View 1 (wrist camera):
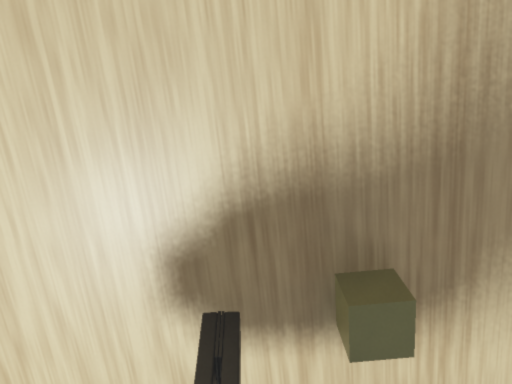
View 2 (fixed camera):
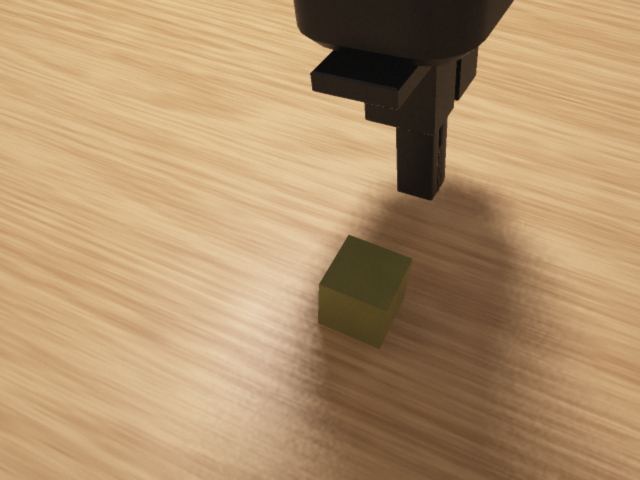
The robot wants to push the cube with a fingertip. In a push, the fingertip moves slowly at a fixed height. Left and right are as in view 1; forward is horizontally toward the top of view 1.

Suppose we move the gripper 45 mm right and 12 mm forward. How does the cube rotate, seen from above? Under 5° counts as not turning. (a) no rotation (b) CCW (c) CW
c

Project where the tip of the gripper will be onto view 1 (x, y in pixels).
(355, 293)

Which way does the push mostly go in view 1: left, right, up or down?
right

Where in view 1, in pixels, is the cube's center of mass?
(372, 313)

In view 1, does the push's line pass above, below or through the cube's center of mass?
Above it
